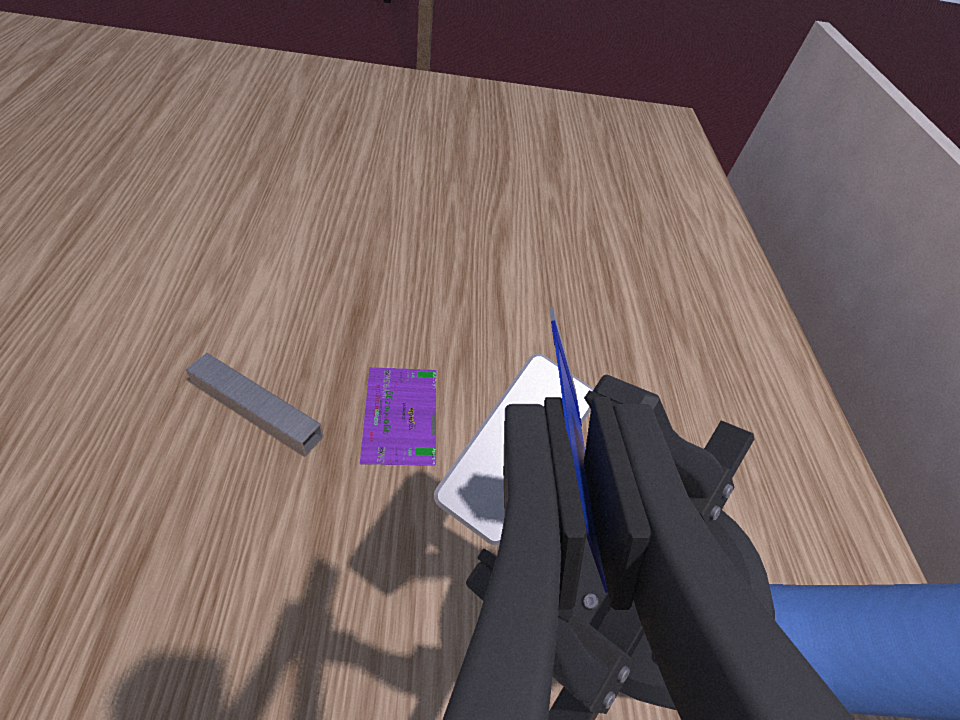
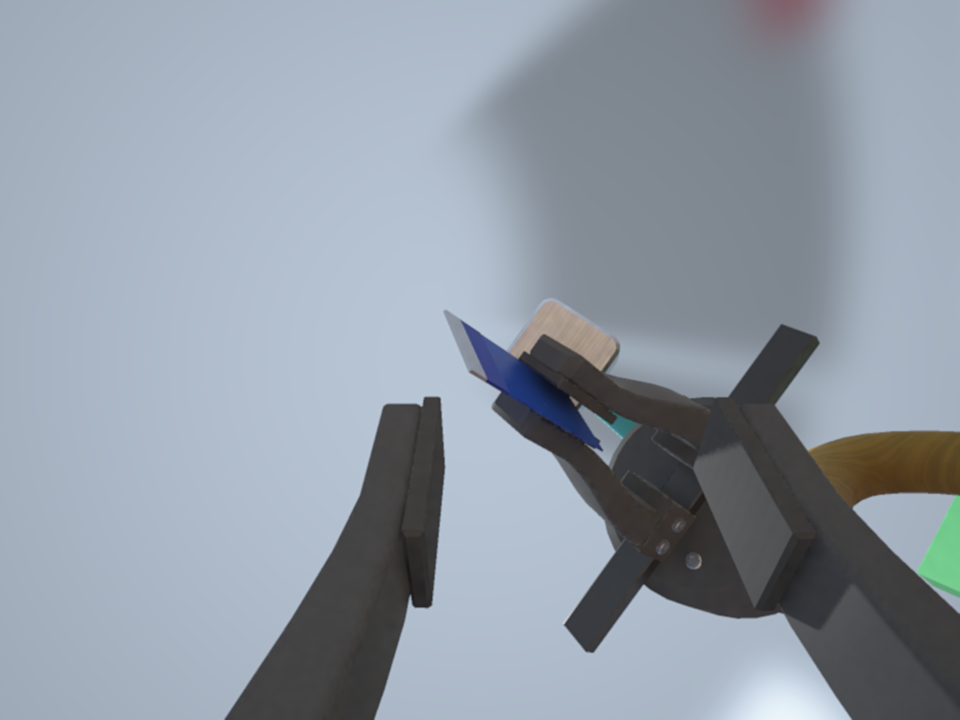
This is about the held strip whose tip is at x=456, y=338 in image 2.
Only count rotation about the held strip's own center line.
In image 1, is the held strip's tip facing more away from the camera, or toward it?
Away
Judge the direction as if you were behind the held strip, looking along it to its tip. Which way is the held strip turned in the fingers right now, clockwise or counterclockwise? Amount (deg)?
Counterclockwise, 17°
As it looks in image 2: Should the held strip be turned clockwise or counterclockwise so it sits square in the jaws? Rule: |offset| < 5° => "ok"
Counterclockwise
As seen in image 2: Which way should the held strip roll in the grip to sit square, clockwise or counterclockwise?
Counterclockwise
